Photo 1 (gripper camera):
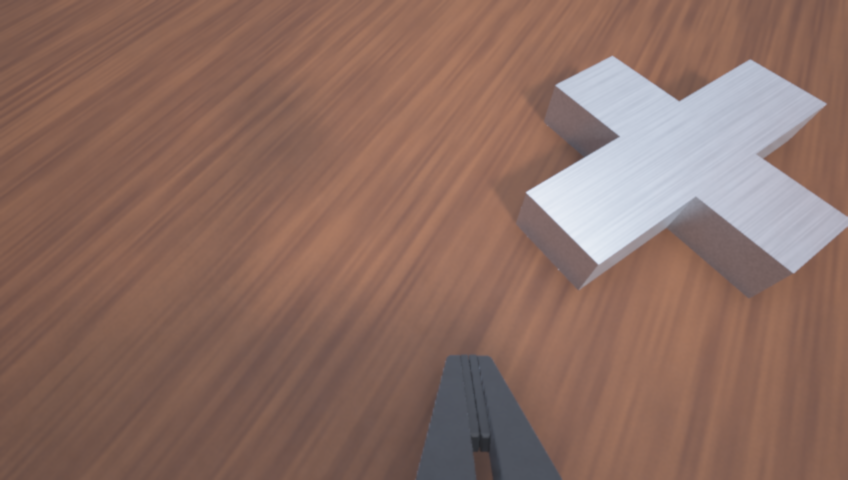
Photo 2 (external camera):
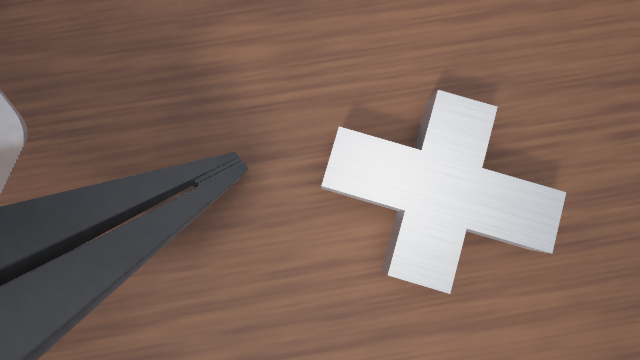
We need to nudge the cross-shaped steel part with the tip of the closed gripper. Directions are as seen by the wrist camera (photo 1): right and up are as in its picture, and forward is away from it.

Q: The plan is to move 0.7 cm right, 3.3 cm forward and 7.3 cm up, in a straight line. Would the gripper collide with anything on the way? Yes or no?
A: No
